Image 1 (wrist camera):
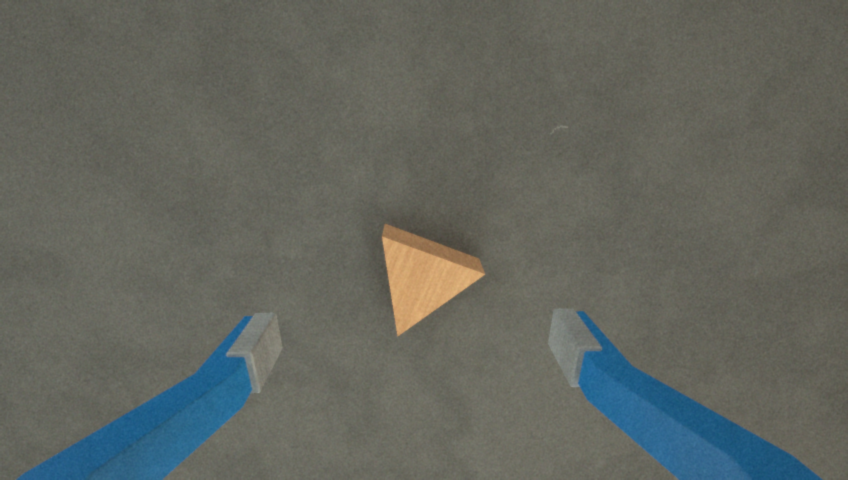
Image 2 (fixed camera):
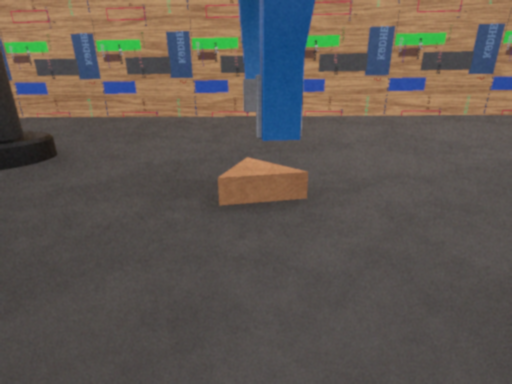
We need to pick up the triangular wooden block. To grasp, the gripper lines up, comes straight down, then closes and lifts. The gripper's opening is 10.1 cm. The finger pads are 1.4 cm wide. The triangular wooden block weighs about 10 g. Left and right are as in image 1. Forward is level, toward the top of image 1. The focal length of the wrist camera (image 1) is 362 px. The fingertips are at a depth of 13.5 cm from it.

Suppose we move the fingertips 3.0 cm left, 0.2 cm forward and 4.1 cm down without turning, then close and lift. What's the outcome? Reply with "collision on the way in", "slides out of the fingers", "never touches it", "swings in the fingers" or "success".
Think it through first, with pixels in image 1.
Open fingertips: (245, 274) and (459, 272)
Their height above the table: 0.3 cm
Way in: a finger hits the triangular wooden block at (465, 269).
Answer: collision on the way in
